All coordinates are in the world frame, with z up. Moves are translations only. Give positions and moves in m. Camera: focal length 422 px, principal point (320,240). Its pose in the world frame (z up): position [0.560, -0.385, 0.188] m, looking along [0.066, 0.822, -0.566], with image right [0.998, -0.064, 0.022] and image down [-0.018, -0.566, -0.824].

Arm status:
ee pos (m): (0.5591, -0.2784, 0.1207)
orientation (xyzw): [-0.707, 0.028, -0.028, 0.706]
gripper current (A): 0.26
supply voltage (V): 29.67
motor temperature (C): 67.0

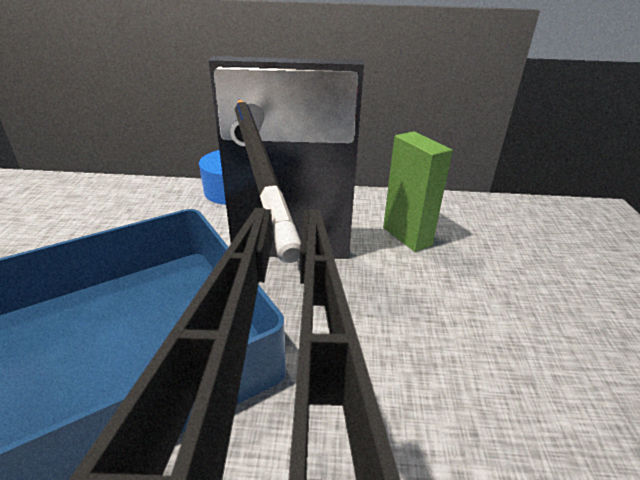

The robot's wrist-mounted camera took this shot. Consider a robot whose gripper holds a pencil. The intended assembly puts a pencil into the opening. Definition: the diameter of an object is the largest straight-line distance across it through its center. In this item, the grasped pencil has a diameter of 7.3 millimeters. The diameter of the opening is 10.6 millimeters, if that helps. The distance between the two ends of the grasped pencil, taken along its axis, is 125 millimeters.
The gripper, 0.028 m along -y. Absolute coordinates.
(0.5591, -0.3064, 0.1207)
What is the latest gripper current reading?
0.26 A
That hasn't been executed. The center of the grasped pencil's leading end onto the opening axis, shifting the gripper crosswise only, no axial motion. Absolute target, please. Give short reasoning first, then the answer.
Now at (0.5591, -0.2784, 0.1207)
Move by (0.0001, 0.0000, -0.0189)
x: 0.5591 + 0.0001 = 0.5592
y: -0.2784 + 0.0000 = -0.2784
z: 0.1207 - 0.0189 = 0.1018
=> (0.5592, -0.2784, 0.1018)
